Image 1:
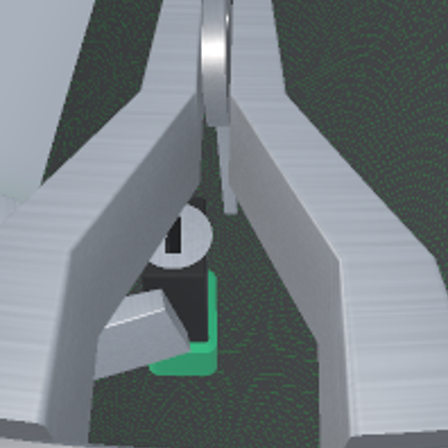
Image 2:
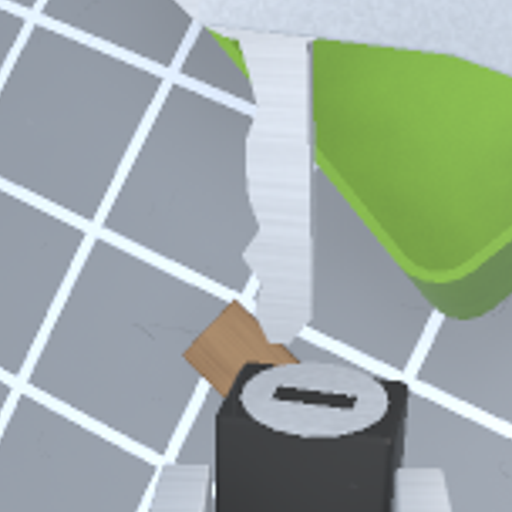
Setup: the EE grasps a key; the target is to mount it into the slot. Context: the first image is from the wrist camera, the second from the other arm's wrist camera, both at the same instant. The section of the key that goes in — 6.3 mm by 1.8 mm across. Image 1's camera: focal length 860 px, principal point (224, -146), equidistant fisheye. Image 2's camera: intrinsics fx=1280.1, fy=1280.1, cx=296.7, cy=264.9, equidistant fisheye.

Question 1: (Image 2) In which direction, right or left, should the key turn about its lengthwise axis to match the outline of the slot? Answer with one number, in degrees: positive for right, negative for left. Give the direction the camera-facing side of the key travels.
3
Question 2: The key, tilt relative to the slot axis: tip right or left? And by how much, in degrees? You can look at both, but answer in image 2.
3° right
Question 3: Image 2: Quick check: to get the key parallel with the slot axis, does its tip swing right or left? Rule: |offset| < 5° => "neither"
neither
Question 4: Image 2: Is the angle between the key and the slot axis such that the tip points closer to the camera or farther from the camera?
Farther
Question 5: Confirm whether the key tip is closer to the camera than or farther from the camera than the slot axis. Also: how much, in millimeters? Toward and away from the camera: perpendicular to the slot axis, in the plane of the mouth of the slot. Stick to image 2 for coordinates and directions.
10.1 mm farther
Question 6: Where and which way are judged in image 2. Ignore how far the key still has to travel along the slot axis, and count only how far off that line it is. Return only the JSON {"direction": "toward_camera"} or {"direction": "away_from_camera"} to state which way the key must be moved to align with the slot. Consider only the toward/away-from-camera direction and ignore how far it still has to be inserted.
{"direction": "toward_camera"}
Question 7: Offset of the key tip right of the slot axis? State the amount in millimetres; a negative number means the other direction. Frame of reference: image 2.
-3.1
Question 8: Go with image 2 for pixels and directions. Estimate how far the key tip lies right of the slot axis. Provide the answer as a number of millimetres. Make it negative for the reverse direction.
-3.1
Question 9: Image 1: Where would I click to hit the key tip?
(231, 207)
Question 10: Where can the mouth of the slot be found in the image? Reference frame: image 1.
(173, 234)
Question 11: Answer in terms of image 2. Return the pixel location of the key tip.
(281, 338)
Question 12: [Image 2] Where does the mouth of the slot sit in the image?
(314, 398)
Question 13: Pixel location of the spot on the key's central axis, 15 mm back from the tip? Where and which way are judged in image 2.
(276, 185)
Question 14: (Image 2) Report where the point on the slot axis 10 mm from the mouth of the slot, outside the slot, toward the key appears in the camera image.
(319, 289)
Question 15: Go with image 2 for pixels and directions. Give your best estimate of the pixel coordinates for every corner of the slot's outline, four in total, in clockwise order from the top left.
(277, 385), (358, 396), (353, 410), (271, 399)
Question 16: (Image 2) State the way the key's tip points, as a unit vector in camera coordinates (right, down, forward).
[0.02, 0.90, 0.45]
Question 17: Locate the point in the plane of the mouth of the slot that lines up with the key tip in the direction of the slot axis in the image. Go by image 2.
(281, 341)
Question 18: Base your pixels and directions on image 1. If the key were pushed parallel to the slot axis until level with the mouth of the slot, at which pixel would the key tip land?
(231, 208)
